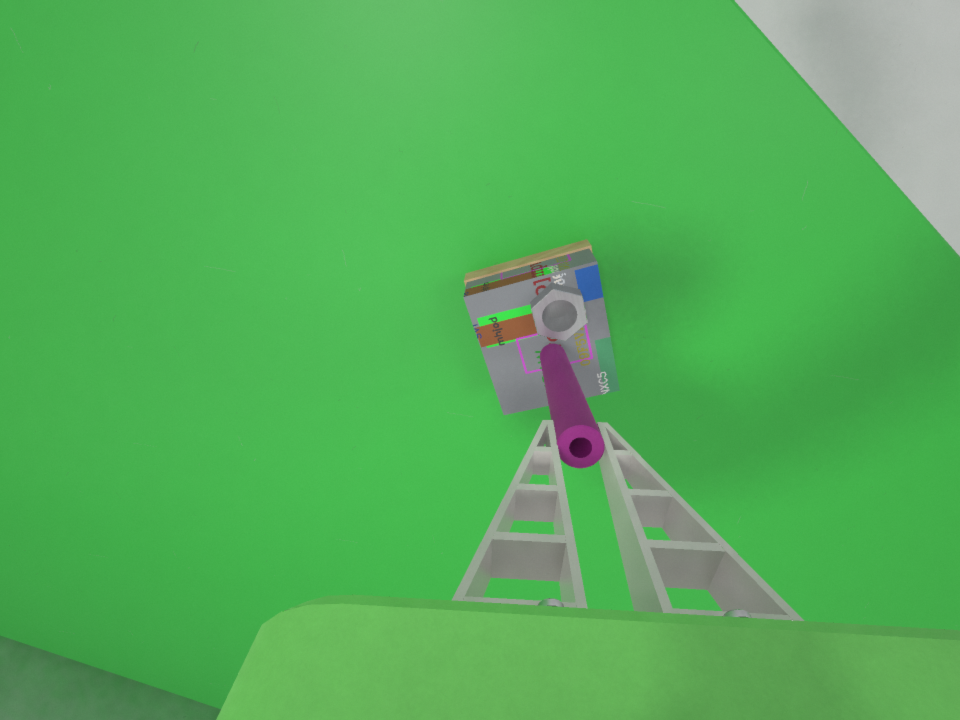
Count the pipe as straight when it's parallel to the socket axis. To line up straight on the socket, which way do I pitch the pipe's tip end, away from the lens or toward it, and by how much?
Toward the lens, 15°
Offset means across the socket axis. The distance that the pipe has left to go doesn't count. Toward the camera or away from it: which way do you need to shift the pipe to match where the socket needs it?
Toward
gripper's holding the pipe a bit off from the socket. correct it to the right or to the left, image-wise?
to the right
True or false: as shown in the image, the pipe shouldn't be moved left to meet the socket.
True
